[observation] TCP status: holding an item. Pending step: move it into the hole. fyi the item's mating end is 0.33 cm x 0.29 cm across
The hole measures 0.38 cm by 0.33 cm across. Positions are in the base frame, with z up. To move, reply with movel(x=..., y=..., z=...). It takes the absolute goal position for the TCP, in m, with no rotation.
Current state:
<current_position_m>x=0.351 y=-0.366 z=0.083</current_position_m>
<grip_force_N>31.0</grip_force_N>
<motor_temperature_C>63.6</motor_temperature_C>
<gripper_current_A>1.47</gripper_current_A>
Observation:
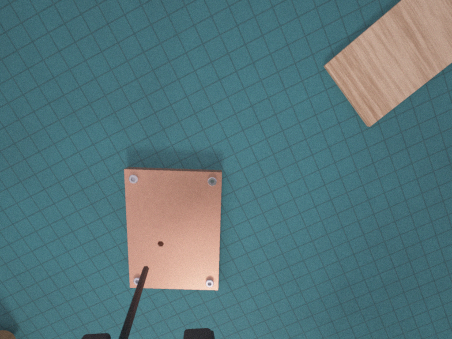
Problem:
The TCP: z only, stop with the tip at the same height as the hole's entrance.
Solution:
movel(x=0.351, y=-0.366, z=0.058)

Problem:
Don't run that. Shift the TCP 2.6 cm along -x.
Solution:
movel(x=0.325, y=-0.366, z=0.083)
